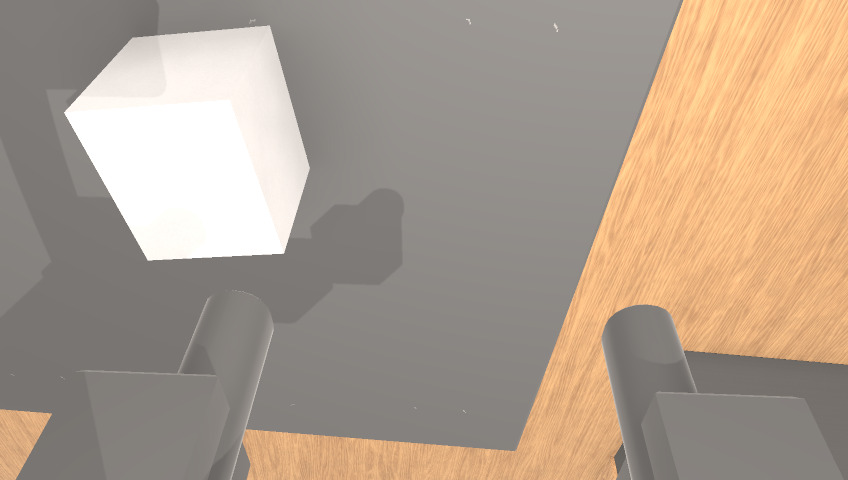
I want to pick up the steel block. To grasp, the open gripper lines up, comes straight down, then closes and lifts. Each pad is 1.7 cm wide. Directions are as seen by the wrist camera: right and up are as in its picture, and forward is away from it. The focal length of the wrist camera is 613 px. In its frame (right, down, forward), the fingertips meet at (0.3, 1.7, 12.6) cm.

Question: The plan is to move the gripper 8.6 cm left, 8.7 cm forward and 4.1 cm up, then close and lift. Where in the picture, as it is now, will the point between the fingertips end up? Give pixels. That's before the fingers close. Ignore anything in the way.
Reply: (184, 170)

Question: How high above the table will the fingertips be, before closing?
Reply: 4.1 cm

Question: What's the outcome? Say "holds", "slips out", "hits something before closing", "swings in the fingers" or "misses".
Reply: holds
